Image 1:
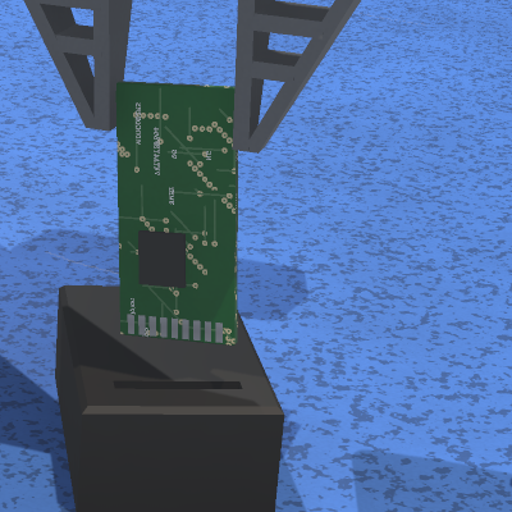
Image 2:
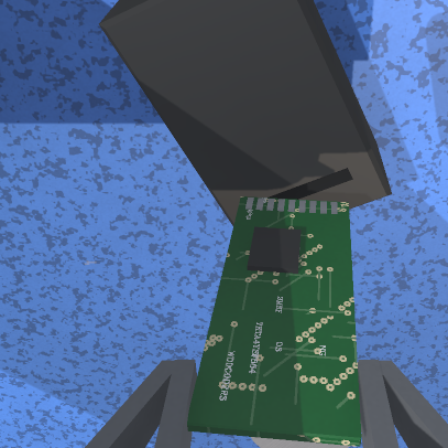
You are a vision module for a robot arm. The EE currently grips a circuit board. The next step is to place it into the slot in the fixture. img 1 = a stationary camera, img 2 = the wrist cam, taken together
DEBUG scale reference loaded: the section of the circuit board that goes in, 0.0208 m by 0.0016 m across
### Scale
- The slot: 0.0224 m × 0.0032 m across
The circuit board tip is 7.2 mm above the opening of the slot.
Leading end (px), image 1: [178, 339]
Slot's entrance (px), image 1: [178, 385]
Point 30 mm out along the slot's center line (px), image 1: [190, 221]
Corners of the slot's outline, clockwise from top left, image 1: [113, 380], [239, 381], [242, 389], [114, 388]
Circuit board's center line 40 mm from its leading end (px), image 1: [176, 112]
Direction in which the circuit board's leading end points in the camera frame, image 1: [0.01, 0.95, 0.31]
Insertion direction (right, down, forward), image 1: [-0.06, 0.93, 0.36]
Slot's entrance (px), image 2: [300, 192]
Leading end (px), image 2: [294, 202]
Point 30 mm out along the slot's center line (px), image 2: [307, 311]
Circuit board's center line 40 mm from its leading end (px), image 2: [276, 397]
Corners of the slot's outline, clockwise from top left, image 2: [248, 204], [347, 167], [353, 179], [255, 215]
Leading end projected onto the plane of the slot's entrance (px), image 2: [293, 179]
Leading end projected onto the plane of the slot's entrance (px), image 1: [175, 376]
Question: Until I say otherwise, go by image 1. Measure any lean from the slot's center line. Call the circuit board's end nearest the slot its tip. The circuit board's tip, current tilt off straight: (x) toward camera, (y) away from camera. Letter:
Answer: x
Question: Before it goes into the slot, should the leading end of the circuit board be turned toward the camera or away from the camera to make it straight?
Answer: away
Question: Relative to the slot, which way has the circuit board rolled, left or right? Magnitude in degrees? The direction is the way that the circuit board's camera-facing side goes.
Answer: Left, 25.0°
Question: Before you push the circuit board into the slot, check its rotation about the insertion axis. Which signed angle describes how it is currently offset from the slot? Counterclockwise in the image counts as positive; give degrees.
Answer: -25.0°
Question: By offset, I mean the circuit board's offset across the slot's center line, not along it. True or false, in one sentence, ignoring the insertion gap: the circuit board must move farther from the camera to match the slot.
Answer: False, it must not move farther from the camera.
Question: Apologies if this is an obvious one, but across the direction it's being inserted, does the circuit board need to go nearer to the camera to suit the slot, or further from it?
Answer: nearer
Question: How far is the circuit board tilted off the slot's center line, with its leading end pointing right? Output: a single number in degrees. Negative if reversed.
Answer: +4.3
